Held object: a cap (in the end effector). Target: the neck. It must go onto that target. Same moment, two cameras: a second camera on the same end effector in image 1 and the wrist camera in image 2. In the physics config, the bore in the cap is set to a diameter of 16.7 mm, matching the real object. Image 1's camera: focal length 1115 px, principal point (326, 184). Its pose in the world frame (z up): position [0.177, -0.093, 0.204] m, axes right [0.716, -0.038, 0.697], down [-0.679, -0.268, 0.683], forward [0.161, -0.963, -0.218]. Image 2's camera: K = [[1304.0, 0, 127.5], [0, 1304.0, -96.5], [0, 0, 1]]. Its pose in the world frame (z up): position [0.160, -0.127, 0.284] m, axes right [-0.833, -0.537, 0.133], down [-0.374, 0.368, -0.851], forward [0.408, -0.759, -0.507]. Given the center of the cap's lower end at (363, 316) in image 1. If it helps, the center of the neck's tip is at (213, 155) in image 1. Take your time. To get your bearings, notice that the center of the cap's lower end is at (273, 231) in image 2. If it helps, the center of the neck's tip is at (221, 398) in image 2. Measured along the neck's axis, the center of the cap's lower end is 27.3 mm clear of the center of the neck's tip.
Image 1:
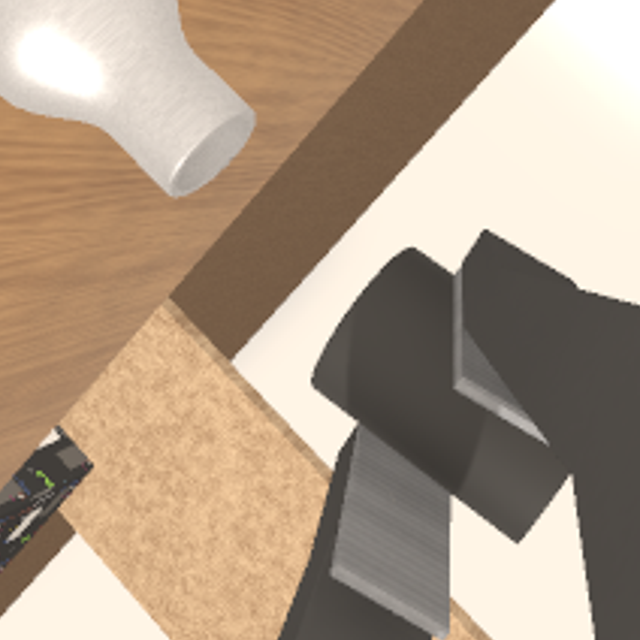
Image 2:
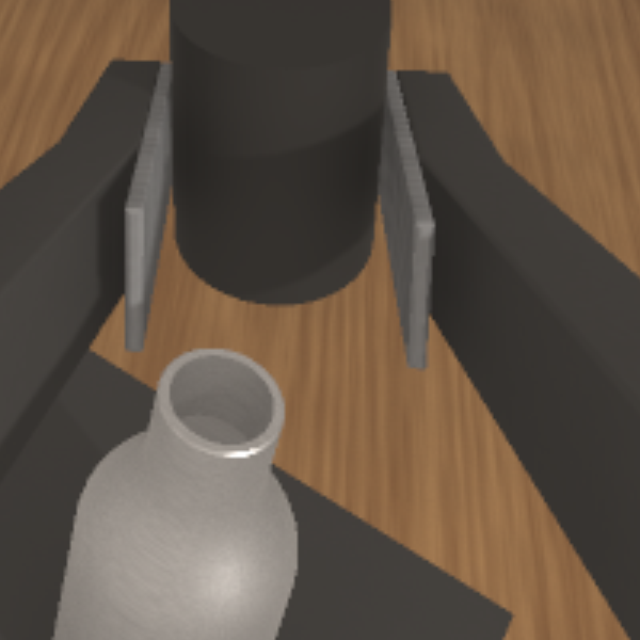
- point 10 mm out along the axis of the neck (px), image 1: (268, 210)
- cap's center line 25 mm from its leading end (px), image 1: (541, 446)
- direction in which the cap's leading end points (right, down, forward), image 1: [-0.79, -0.55, 0.27]
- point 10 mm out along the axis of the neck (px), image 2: (237, 339)
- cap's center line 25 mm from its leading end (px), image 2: (278, 35)
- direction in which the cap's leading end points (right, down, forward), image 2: [0.03, 0.86, 0.50]
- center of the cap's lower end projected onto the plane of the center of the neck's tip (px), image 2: (227, 405)
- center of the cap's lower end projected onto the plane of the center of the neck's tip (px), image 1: (207, 159)

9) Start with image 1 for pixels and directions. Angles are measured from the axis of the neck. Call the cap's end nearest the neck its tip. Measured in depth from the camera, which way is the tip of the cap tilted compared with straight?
Away from the camera

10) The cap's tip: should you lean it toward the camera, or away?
toward

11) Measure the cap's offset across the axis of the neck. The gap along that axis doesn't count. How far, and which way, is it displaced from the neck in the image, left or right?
0.9 mm left

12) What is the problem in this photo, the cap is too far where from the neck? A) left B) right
A

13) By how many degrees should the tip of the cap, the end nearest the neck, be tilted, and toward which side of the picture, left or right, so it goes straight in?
9° to the right

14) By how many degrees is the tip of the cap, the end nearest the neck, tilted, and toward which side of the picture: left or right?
9° to the left
